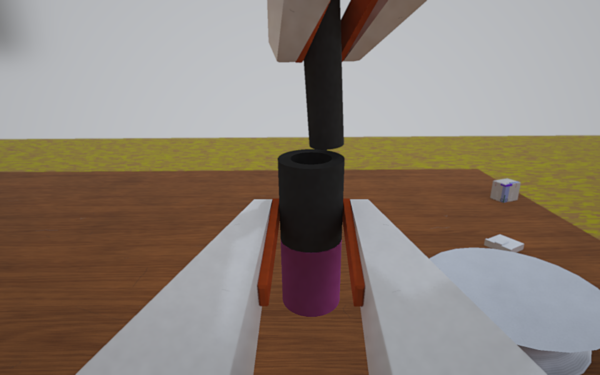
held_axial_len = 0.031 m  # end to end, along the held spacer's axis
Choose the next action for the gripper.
Tilt the held spacer's back end 3.6 deg right and 2.4 deg farther from the camera, pivoting on its tip. Shift the held spacer 3.4 mm left and 2.8 mm closer to the camera. Then guide it straight in.
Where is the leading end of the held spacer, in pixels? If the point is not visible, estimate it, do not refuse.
(326, 144)
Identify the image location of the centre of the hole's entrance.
(311, 158)
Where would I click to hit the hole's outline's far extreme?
(311, 152)
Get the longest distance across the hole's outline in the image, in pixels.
42
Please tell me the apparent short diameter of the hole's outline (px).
12
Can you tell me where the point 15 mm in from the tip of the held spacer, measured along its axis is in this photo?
(323, 75)
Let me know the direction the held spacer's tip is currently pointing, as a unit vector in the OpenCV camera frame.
[0.07, 0.91, 0.41]
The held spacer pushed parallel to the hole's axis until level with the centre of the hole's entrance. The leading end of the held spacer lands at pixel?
(326, 154)
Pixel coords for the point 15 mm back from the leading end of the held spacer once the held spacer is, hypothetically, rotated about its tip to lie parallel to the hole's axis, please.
(327, 75)
